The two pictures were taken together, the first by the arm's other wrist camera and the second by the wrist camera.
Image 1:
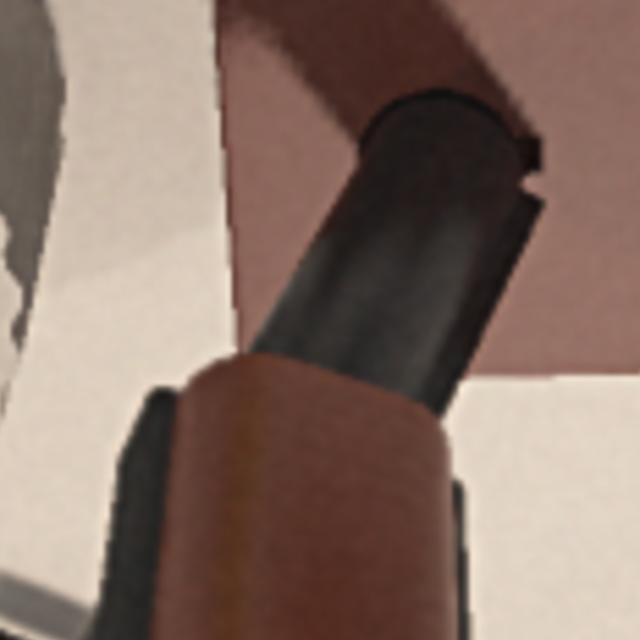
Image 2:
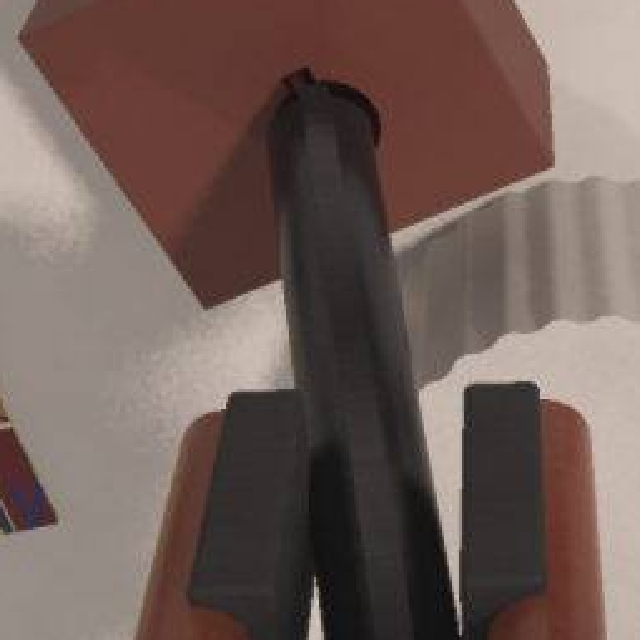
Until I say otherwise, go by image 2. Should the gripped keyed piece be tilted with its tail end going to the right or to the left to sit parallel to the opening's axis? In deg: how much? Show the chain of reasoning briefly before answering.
Tip at [318, 134]
50 mm back along its center line: [380, 557]
If it were straight, that would be at [262, 454]
The difference has a component of 136.4 px to the right
At about 12.31 px/mm, that's 136.4 / 12.31 = 11.1 mm
Its tail end leans asin(11.1 / 50) = 13° that way, so its tip points to the left
=> left, 13°
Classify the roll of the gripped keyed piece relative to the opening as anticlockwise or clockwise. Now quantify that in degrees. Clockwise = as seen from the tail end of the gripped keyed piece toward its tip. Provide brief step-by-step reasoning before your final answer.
Across its tip, its midline runs from [266, 141] to [370, 127]
Matched to the opening, that would run from [272, 155] to [364, 113]
So it's rolled about 24° clockwise
=> clockwise, 24°
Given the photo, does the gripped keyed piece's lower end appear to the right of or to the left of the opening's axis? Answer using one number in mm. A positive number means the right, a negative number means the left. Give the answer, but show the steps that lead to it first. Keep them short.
Tip at [318, 134], opening at [327, 128]
Gap along the axis ≈ 1.9 mm
Pushed straight in, it lands at [320, 125]
Its miss has a component of 7.8 px to the left
Scale that way ≈ 9.52 px/mm
Offset = 7.8 / 9.52 = 0.8 mm
=> -0.8
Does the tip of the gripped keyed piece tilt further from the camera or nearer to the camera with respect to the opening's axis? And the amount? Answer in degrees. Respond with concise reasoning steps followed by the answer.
Tip at [318, 134]
50 mm back along its center line: [380, 557]
If it were straight, that would be at [262, 454]
The difference has a component of 109.0 px further from the camera
At about 9.38 px/mm, that's 109.0 / 9.38 = 11.6 mm
Its tail end leans asin(11.6 / 50) = 13° that way, so its tip points nearer to the camera
=> nearer, 13°
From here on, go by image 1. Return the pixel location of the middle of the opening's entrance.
[437, 158]
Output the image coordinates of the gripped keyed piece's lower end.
[447, 166]
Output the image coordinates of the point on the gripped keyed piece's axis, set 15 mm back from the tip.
[378, 292]
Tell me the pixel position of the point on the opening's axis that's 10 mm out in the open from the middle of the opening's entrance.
[440, 237]
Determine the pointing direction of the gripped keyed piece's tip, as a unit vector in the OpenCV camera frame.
[0.29, -0.48, 0.83]
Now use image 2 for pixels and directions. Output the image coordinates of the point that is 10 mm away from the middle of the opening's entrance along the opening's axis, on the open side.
[319, 177]
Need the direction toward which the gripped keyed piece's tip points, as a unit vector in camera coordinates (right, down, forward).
[-0.20, -0.68, 0.71]
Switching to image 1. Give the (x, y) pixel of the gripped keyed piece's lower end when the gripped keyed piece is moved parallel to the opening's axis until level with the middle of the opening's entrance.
[446, 151]
